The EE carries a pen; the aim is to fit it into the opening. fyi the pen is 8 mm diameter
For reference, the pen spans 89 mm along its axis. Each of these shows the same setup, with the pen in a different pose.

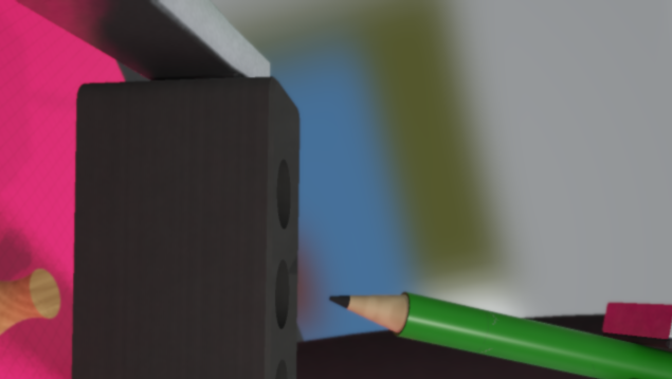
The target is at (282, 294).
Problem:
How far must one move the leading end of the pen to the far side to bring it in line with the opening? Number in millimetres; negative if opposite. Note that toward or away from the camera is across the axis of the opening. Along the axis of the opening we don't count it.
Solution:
5.0
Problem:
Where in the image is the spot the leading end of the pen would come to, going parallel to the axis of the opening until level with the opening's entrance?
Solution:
(276, 296)
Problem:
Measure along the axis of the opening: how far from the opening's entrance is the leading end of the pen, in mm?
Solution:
9.5 mm

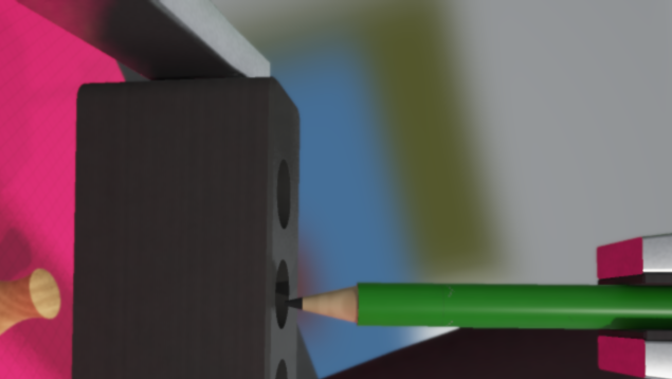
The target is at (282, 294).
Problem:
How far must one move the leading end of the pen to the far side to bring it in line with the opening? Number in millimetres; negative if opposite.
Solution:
0.4
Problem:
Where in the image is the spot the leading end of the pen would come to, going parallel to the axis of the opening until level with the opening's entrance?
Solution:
(281, 303)
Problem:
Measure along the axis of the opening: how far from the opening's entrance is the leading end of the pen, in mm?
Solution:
0.5 mm

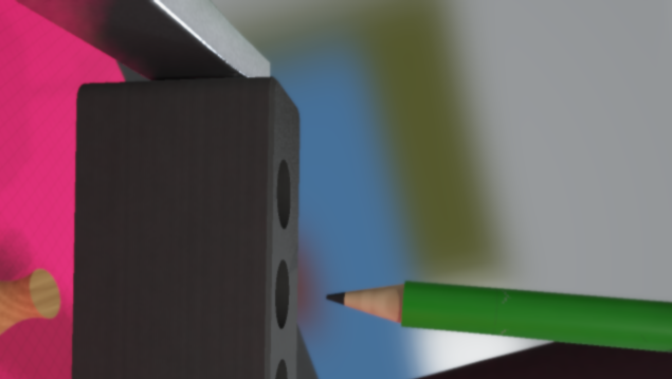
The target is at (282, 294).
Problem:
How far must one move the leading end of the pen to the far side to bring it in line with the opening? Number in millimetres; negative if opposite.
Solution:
4.7
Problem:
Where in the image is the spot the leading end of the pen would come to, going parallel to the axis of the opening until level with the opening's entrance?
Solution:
(277, 295)
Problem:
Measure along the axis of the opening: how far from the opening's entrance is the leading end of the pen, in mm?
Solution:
8.8 mm

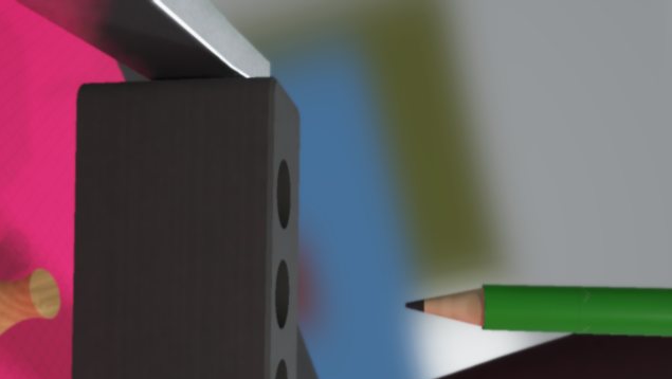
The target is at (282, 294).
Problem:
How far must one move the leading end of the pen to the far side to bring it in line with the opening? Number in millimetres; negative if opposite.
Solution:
0.5
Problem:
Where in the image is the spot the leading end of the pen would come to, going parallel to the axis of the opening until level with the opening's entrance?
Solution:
(281, 302)
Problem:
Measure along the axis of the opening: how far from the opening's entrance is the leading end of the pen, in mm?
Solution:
22.4 mm

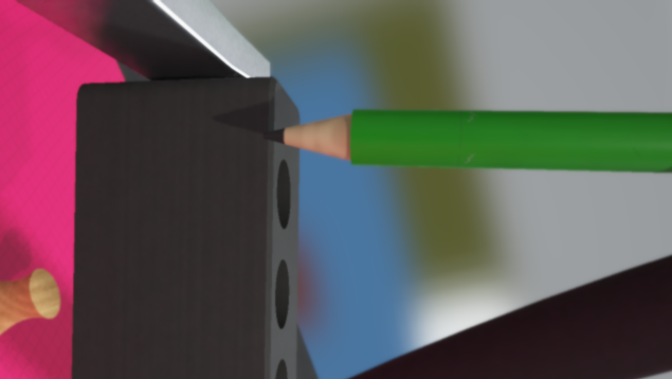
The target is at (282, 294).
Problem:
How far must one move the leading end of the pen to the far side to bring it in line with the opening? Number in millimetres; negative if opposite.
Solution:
21.7
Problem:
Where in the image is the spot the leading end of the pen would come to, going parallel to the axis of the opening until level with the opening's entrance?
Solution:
(253, 136)
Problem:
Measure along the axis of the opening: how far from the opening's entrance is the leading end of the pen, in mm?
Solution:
1.5 mm

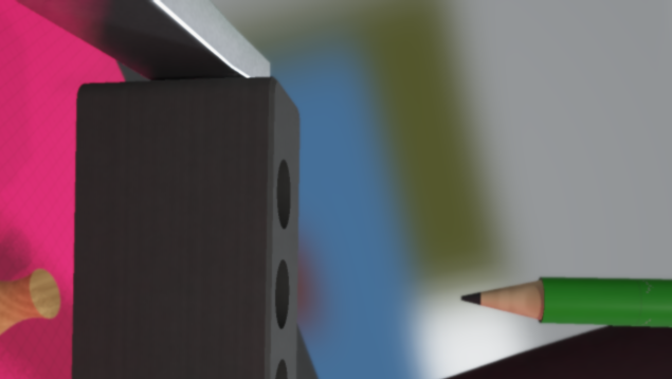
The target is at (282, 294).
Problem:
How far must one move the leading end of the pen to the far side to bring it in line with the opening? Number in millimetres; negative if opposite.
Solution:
0.0
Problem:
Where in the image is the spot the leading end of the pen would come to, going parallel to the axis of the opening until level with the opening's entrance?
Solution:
(282, 294)
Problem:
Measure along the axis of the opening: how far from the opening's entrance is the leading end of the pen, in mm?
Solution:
32.1 mm

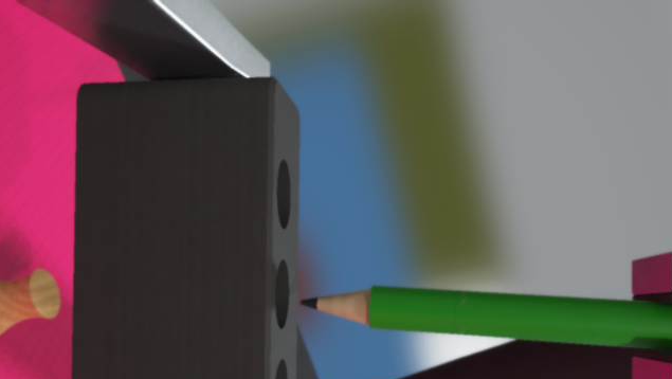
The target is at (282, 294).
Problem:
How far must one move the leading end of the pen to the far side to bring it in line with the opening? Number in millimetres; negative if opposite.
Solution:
-3.4
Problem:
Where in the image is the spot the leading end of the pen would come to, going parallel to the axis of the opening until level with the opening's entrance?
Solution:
(286, 301)
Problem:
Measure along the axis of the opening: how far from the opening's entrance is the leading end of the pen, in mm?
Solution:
2.9 mm

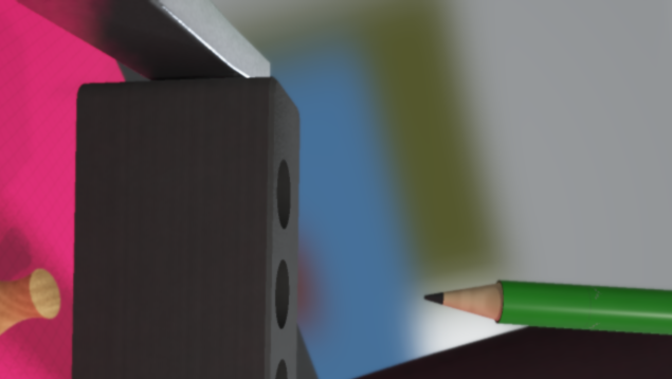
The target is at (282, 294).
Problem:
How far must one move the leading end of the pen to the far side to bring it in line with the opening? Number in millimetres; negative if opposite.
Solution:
-3.4
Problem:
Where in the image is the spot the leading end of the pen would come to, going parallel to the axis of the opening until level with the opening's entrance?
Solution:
(286, 294)
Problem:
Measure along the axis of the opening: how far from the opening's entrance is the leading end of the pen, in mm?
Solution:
25.8 mm
